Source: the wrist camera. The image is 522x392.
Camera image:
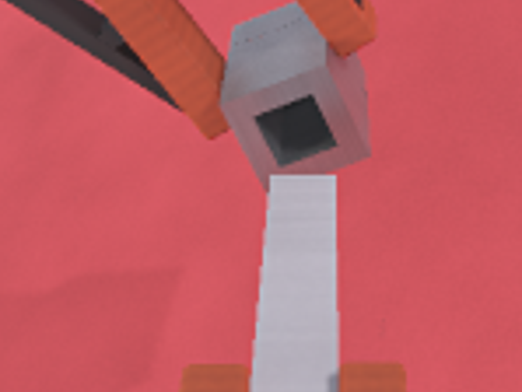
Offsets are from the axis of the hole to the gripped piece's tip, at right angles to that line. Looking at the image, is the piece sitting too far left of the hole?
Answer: No

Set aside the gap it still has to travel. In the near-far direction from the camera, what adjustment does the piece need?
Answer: Move it nearer the camera.

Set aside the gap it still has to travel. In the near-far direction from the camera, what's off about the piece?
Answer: It's too far from the camera.

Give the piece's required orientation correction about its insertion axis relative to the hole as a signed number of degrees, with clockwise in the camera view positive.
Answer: -23°
